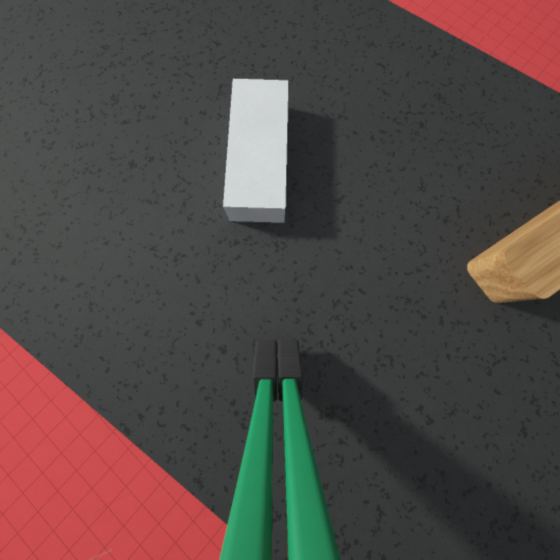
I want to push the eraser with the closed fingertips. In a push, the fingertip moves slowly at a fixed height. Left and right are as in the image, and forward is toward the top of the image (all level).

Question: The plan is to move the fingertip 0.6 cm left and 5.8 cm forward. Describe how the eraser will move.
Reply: It slides along with almost no turn.
